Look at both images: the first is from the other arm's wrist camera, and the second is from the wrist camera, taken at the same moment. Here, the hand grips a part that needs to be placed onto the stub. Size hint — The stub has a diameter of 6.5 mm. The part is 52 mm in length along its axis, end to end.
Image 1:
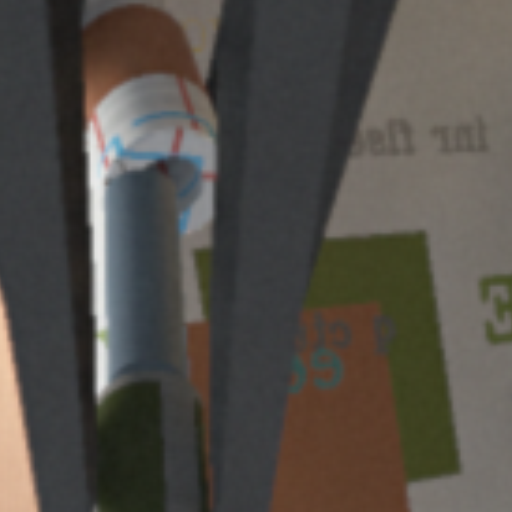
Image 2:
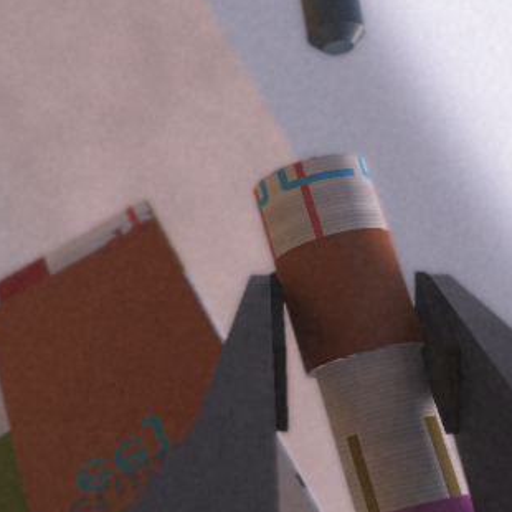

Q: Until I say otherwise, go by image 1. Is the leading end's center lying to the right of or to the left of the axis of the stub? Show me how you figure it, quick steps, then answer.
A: Leading end at (168, 187), stub at (140, 187)
Gap along the axis ≈ 11.2 mm
Pushed straight on, it lands at (172, 266)
Its miss has a component of 28.3 px to the right
Scale that way ≈ 11.08 px/mm
Offset = 28.3 / 11.08 = 2.6 mm
So: Right
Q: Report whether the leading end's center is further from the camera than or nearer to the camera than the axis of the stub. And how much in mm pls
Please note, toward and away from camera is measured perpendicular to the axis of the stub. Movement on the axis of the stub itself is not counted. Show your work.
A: Image 1: leading end at (168, 187), stub at (140, 187)
Image 2: leading end at (307, 175), stub at (338, 48)
Let g be the gap along the axis, d the offset away from image 1's camera, and s the offset to the right in image 1
s ≈ 2.6 mm
In image 1 it looks 0.0 mm out along the axis: 0.63 g - 0.78 d + 0.01 s = 0.0
In image 2 it looks 13.4 mm out along the axis: 0.89 g + 0.43 d - 0.17 s = 13.4
Solving: g = 11.2 mm, d = 9.1 mm
So: Further, 9.1 mm
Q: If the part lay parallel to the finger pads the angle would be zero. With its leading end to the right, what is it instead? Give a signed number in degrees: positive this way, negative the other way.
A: +14
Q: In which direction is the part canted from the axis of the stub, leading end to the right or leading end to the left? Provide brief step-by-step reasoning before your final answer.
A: Leading end at (168, 187)
30 mm back along its center line: (115, 12)
If it were straight, that would be at (158, 5)
The difference has a component of 43.3 px to the left
At about 9.28 px/mm, that's 43.3 / 9.28 = 4.7 mm
Its rear end leans asin(4.7 / 30) = 9° that way, so its leading end points to the right
So: Right
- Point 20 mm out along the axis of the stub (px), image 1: (135, 49)
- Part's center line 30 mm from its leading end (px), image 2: (394, 450)
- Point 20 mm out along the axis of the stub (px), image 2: (369, 221)
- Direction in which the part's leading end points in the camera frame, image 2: [-0.21, -0.88, 0.42]
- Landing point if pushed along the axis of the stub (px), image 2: (294, 86)
